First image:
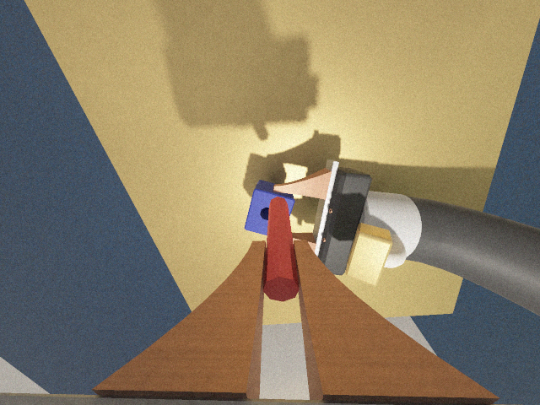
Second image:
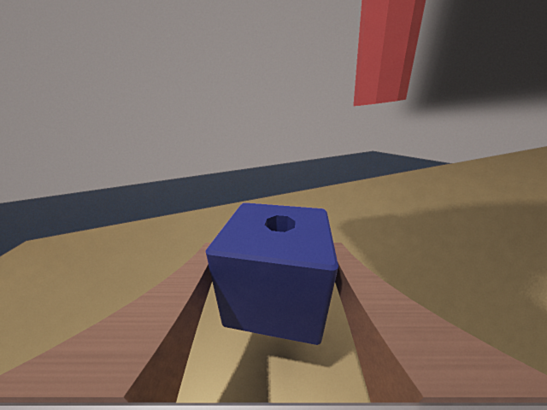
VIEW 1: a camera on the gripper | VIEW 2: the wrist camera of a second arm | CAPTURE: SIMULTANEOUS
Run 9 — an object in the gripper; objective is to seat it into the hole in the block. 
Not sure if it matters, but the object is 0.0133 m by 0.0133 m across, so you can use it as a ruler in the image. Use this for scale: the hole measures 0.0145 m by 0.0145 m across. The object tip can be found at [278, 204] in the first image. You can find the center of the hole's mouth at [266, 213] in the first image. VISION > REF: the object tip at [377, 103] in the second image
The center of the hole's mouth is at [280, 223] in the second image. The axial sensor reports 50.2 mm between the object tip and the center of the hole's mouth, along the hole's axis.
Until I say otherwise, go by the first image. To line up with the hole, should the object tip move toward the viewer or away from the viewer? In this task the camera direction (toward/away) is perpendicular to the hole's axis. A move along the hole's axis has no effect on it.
Away

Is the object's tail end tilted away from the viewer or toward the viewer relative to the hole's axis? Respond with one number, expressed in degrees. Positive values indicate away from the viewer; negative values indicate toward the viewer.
7

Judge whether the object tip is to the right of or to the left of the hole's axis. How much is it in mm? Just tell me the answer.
Right, 9.6 mm

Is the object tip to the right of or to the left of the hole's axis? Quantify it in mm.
Right, 9.6 mm
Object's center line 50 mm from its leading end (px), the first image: [279, 248]
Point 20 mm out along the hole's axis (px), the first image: [265, 221]
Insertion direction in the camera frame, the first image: [0.04, -0.32, 0.95]
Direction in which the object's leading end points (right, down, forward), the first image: [0.03, -0.44, 0.90]
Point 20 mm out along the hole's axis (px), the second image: [280, 184]
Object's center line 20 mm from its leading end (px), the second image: [389, 15]
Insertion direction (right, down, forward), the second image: [0.00, 0.90, 0.44]
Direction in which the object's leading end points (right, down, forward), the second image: [0.12, 0.88, 0.46]
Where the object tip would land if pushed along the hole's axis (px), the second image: [347, 234]
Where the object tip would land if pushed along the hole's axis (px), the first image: [278, 188]

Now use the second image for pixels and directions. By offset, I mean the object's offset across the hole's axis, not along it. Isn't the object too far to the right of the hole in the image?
Yes

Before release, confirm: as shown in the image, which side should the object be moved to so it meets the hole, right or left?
Left
